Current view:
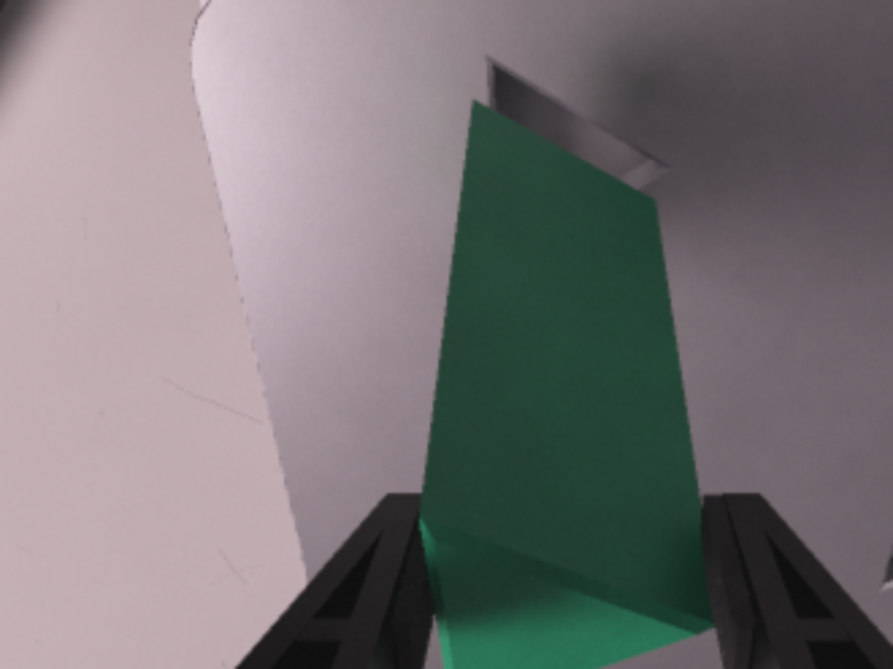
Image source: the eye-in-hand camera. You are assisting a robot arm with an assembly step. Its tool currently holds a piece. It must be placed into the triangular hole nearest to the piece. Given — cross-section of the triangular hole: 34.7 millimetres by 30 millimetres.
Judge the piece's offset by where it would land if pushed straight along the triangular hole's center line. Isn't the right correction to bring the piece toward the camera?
No
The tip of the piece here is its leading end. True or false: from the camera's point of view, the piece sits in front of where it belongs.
True
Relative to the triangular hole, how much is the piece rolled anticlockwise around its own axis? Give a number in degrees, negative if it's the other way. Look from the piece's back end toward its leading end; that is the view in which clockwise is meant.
0.0
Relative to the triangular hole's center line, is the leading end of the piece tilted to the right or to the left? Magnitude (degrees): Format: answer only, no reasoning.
left, 0.9°
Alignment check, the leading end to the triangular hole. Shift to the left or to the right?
right
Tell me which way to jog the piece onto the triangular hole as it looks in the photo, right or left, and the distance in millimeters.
Right, 2.2 millimeters
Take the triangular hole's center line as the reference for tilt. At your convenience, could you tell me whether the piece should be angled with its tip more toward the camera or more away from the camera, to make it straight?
Away
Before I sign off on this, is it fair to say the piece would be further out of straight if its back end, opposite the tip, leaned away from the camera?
Yes
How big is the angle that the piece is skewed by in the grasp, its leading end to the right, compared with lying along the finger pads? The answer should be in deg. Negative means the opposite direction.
-1.0
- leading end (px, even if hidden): (538, 196)
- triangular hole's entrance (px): (552, 168)
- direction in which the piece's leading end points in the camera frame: [-0.02, -0.73, 0.68]
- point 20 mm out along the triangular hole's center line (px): (551, 209)
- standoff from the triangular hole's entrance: 17.3 mm
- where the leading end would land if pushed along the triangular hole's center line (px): (540, 162)
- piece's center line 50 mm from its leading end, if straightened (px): (530, 339)
